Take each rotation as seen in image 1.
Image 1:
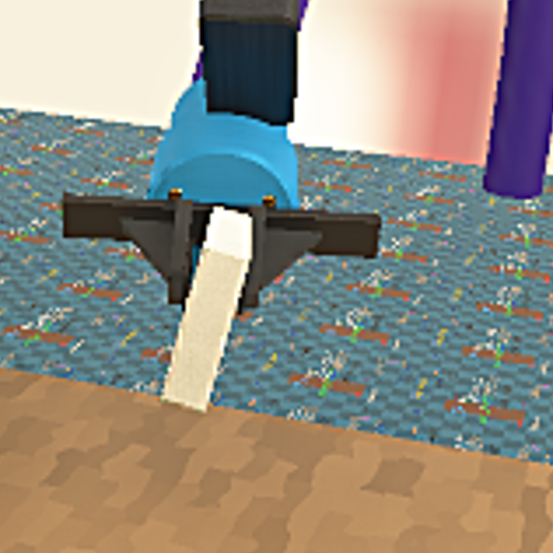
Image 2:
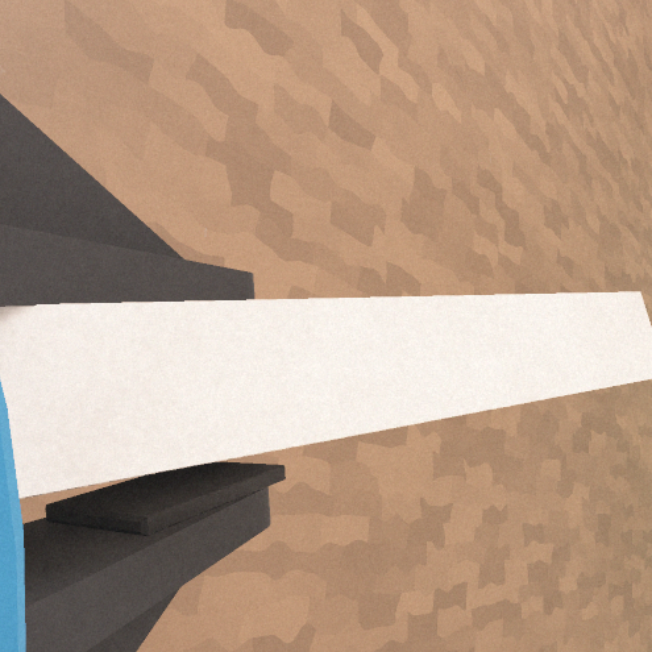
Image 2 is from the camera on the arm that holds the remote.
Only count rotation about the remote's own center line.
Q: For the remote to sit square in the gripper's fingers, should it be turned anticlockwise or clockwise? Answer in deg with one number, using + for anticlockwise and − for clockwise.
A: 12

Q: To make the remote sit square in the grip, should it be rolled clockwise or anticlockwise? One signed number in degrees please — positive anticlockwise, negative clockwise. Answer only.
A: 12

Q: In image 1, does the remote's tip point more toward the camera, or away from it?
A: toward
